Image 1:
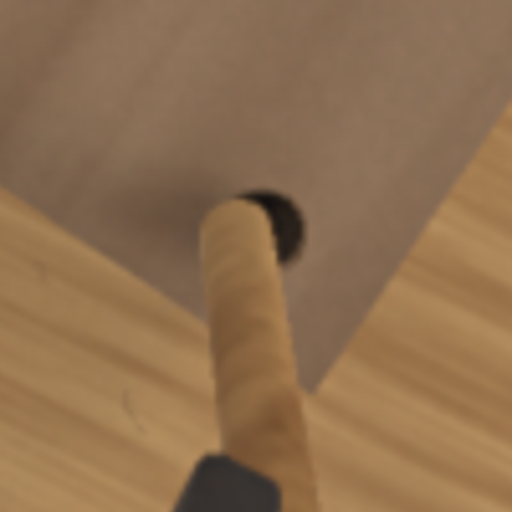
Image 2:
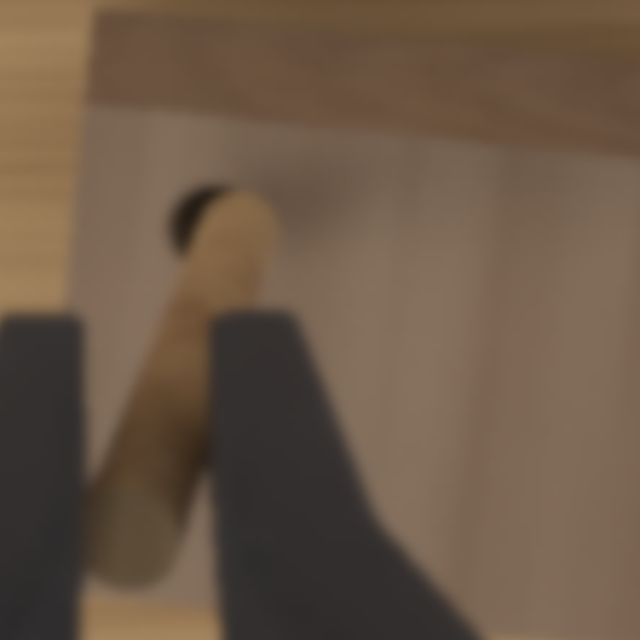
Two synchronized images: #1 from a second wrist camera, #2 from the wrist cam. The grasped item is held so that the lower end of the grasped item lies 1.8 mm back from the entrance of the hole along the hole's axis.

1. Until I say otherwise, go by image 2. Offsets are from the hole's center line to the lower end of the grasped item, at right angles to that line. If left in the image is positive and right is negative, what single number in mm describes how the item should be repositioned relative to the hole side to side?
+2 mm

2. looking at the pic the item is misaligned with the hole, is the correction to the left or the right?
to the left
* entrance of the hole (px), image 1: [262, 233]
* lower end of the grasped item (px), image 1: [235, 235]
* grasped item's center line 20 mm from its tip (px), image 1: [255, 380]
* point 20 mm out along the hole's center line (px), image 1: [247, 359]
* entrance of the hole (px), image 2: [212, 228]
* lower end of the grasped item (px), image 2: [240, 229]
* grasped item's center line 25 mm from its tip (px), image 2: [199, 341]
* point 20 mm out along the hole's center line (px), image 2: [221, 313]
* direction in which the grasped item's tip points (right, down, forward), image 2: [0.18, -0.15, 0.97]
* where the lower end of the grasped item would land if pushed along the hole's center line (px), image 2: [239, 223]
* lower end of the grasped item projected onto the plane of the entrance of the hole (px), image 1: [236, 225]
